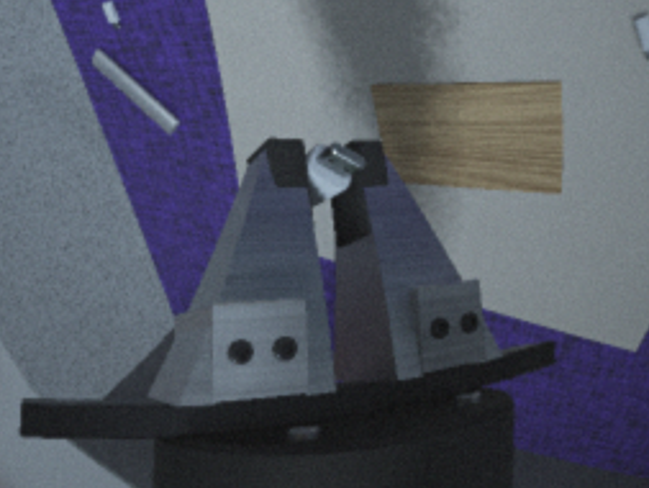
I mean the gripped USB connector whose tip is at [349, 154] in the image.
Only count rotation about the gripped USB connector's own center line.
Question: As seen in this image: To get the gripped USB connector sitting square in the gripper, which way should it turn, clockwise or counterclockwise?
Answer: counterclockwise
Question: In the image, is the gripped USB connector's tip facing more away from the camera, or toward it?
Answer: toward
